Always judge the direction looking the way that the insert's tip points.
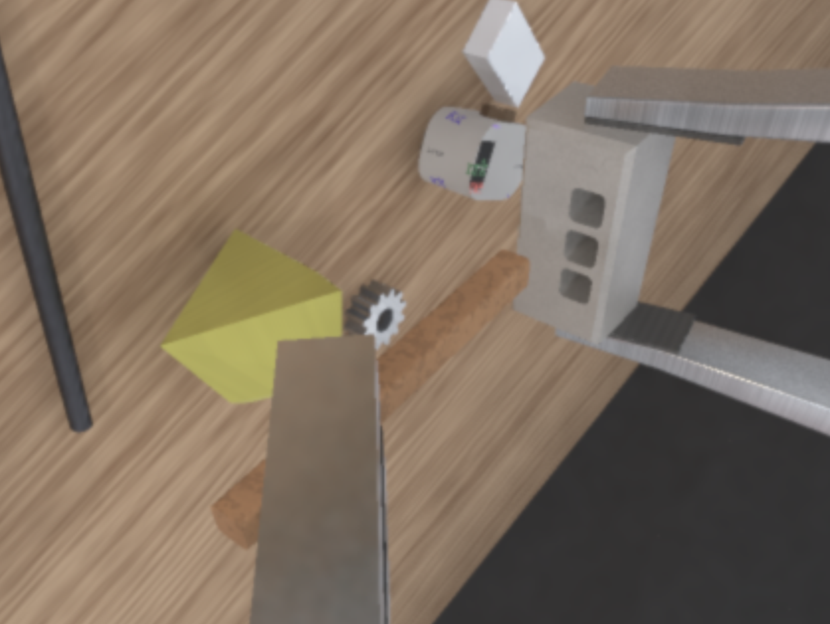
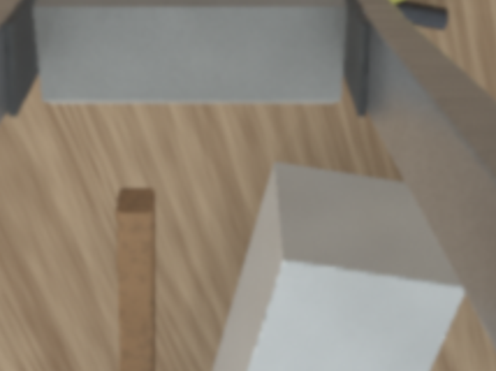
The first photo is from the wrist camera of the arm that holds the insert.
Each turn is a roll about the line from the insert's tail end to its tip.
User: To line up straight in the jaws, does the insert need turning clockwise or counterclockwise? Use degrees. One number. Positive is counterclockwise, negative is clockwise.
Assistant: 0
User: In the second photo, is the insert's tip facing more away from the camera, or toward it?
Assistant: toward
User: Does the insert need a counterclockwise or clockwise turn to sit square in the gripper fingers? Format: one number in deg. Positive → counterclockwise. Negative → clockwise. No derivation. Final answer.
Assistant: 0
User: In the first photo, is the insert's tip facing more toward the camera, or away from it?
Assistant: away
